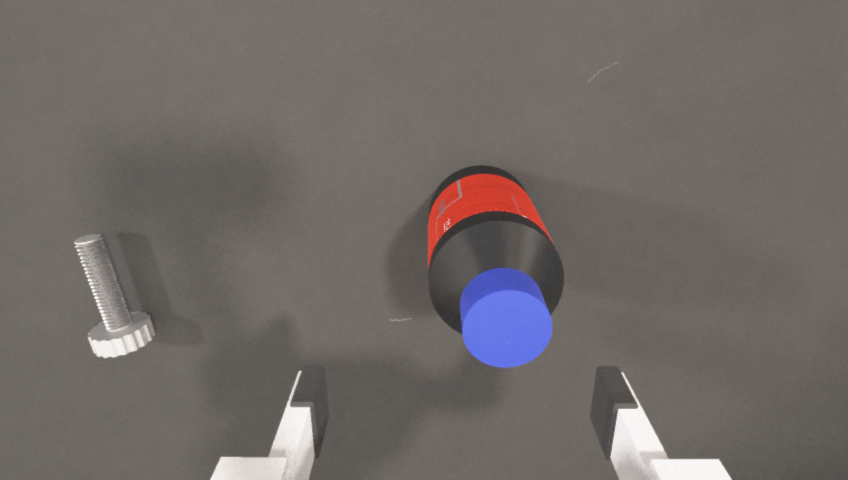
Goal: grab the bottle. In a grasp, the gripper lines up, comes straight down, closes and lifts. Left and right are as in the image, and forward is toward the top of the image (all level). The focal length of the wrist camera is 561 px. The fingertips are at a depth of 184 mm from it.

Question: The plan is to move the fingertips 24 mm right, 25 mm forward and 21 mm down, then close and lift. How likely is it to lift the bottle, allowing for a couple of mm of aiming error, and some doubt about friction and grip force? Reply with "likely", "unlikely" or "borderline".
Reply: likely
